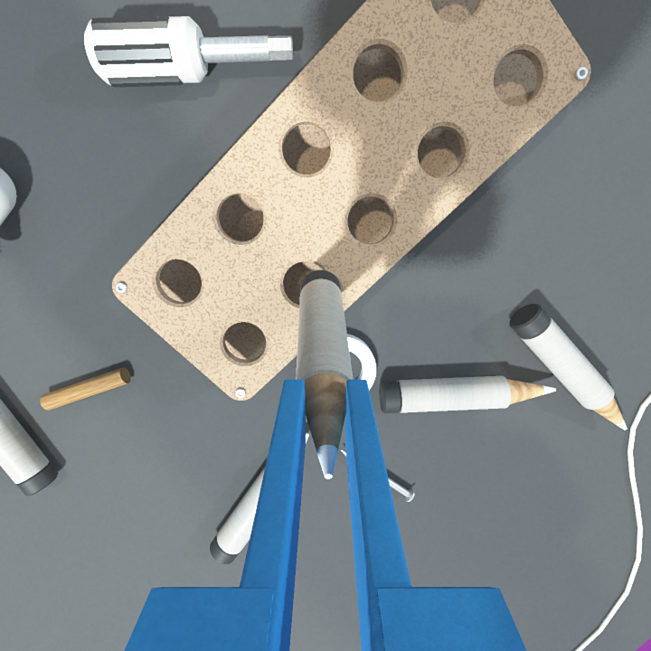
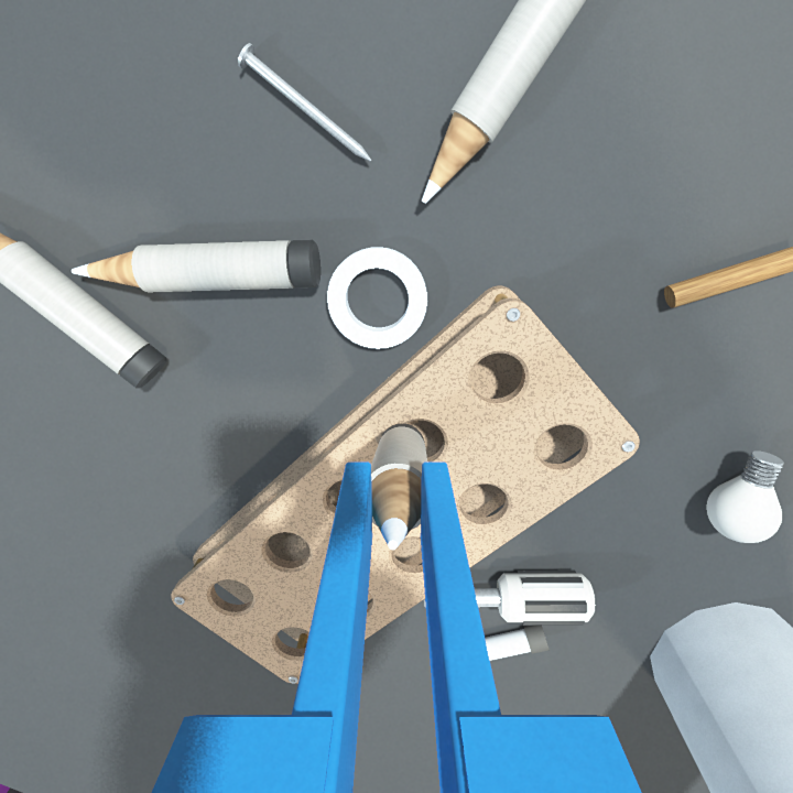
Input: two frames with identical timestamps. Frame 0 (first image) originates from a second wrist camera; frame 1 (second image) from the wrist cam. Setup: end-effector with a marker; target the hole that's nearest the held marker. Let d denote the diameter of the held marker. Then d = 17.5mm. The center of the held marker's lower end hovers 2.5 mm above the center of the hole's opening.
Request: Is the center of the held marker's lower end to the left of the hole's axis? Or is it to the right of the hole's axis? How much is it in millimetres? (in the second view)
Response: Left, 7 mm
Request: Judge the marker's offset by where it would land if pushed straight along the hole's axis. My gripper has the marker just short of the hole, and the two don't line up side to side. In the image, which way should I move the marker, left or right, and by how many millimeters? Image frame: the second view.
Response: Right, 7 mm
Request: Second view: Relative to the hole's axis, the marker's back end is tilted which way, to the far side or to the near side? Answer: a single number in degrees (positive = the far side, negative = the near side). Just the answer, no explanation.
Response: -17
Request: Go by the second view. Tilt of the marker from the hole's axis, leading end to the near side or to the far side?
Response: Far side
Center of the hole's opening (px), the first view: (305, 284)
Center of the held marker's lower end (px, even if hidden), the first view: (320, 287)
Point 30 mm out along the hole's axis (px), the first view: (303, 298)
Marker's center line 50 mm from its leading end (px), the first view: (323, 357)
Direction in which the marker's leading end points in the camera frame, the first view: [-0.03, -0.55, 0.84]
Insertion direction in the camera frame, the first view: [-0.03, -0.27, 0.96]
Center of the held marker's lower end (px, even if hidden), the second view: (402, 445)
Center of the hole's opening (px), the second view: (419, 444)
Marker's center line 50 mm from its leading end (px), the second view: (398, 480)
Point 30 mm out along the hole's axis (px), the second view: (420, 487)
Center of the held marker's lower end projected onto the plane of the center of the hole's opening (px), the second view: (402, 442)
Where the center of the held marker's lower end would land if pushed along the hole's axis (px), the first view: (320, 286)
